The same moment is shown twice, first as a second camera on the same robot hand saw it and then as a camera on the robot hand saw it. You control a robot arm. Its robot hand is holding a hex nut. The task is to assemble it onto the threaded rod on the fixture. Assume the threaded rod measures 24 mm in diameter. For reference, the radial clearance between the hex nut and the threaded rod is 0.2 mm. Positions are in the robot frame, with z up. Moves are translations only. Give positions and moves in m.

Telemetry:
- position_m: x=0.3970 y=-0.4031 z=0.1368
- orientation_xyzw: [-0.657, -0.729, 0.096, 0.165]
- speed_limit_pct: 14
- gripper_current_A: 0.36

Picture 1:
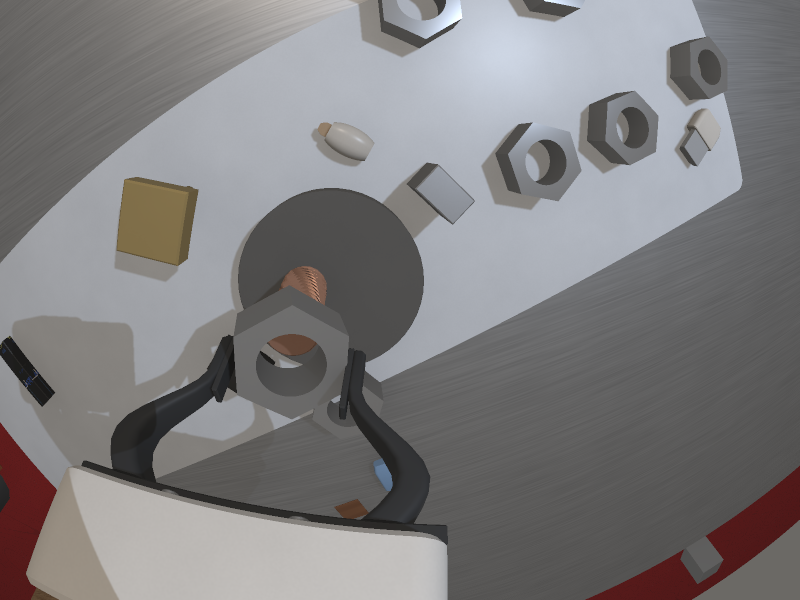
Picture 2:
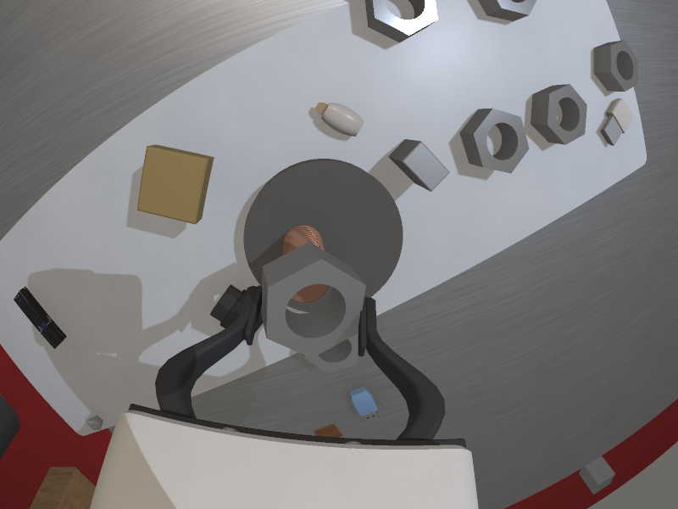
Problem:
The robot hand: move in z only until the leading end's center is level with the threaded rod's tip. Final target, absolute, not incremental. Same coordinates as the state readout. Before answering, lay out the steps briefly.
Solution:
Now at x=0.3970 y=-0.4031 z=0.1368
Move by x=0.0000 y=0.0000 z=-0.0085
x: 0.3970 + 0.0000 = 0.3970
y: -0.4031 + 0.0000 = -0.4031
z: 0.1368 - 0.0085 = 0.1283
Final answer: x=0.3970 y=-0.4031 z=0.1283

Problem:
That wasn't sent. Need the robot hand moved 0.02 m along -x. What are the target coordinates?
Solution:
x=0.3770 y=-0.4031 z=0.1368
